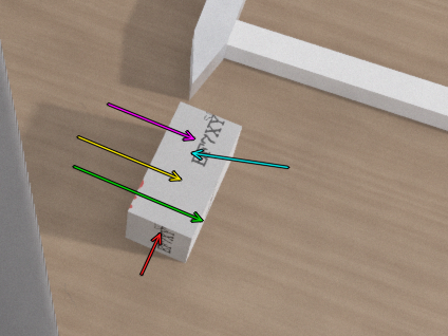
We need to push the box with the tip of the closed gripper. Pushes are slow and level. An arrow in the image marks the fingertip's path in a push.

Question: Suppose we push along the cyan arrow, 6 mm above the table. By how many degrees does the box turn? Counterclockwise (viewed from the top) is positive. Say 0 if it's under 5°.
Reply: 38
